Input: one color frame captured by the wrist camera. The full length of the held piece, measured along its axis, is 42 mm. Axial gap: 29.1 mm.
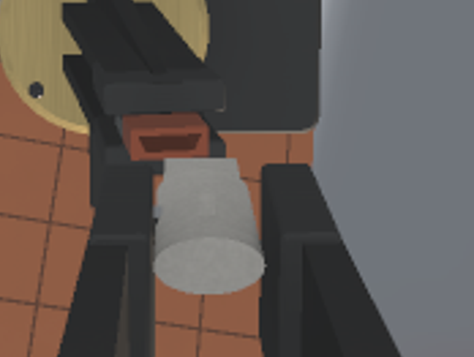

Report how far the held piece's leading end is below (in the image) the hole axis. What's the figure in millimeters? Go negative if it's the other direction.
-3.9
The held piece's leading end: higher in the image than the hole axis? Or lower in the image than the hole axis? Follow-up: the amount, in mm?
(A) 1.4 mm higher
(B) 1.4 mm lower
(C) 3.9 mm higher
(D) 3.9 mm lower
C
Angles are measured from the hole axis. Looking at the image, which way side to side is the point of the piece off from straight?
Right
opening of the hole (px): (170, 143)
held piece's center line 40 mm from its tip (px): (209, 261)
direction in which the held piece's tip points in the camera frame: [-0.02, -0.16, 0.99]
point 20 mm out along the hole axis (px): (188, 173)
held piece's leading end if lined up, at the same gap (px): (198, 189)
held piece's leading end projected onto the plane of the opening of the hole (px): (171, 123)
